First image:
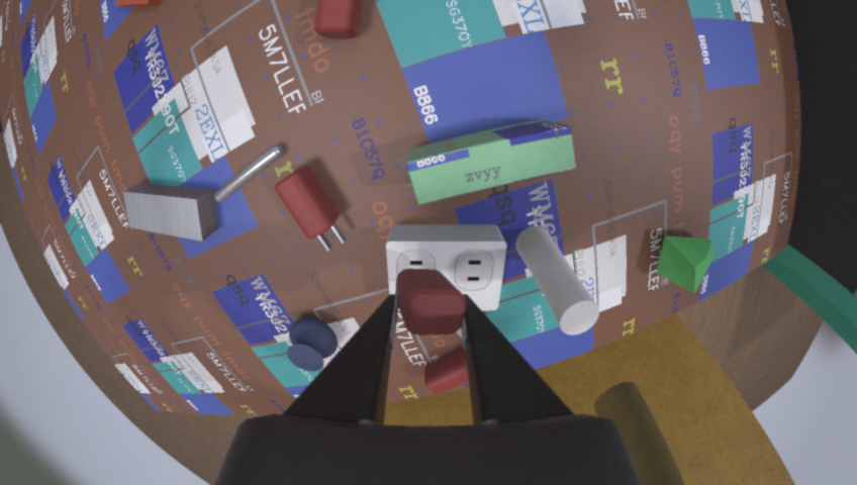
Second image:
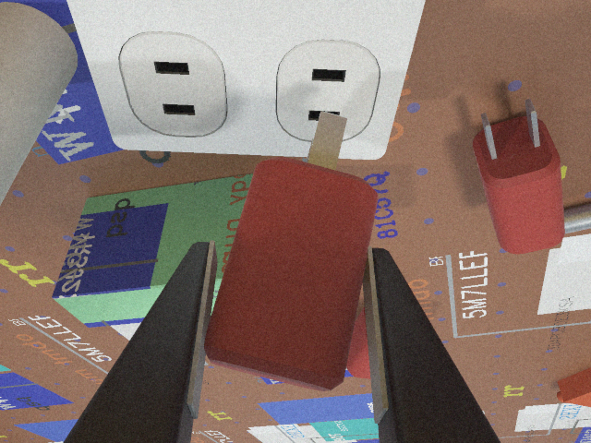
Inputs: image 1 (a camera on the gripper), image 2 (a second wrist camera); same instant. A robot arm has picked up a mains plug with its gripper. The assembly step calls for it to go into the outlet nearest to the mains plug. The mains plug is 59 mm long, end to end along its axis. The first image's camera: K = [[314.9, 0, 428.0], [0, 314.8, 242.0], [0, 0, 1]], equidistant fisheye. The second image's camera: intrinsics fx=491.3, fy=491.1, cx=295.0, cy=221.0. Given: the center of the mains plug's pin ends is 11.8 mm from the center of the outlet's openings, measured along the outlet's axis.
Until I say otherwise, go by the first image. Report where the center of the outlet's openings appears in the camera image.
(416, 271)

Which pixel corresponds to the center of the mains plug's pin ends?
(414, 280)

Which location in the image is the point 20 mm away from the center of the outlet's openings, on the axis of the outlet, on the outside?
(415, 288)

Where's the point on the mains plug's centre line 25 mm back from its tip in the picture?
(422, 292)

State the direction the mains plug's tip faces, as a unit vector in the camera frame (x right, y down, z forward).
[-0.21, -0.15, 0.97]

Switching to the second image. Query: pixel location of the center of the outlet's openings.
(326, 96)

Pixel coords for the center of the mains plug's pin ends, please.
(328, 129)

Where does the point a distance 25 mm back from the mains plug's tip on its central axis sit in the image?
(305, 222)

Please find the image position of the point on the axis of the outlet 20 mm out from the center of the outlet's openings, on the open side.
(328, 151)

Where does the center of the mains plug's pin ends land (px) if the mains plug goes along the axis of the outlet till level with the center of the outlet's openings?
(327, 98)

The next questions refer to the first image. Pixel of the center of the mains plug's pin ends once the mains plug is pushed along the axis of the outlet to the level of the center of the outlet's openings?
(415, 270)

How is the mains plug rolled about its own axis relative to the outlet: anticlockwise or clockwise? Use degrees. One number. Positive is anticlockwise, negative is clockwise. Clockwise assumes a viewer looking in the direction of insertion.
-7

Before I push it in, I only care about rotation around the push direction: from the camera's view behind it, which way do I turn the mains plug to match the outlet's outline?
Counterclockwise

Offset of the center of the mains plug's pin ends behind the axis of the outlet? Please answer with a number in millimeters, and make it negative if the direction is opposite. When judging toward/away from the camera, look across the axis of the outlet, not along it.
-0.6

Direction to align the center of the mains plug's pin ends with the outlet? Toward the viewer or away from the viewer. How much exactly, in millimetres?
0.6 mm away

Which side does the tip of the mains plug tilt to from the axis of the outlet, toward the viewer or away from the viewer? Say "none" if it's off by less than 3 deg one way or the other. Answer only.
away

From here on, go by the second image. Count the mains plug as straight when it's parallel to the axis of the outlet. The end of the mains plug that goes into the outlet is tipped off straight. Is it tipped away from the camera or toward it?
toward

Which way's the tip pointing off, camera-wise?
Toward the camera.
